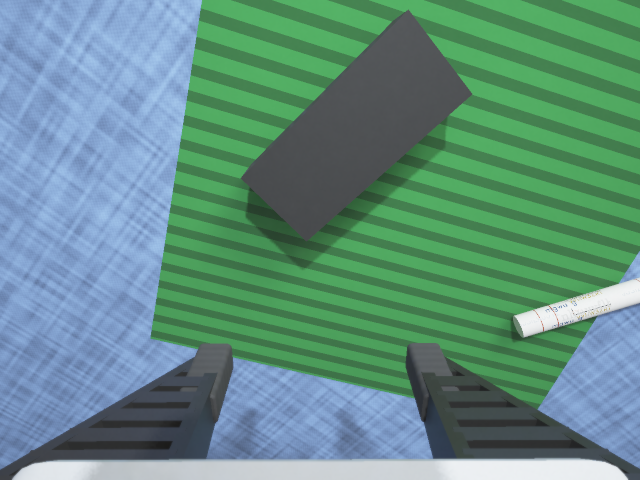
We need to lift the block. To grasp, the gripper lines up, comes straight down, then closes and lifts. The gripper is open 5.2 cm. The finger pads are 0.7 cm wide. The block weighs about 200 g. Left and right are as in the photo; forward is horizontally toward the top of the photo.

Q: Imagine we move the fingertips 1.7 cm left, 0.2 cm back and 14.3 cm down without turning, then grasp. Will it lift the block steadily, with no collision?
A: No

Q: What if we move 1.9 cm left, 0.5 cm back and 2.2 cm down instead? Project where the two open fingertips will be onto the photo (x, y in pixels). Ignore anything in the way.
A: (192, 328) and (338, 328)

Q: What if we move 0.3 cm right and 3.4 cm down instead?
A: (257, 298) and (394, 298)

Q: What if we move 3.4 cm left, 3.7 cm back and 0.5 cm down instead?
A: (145, 433) and (295, 433)
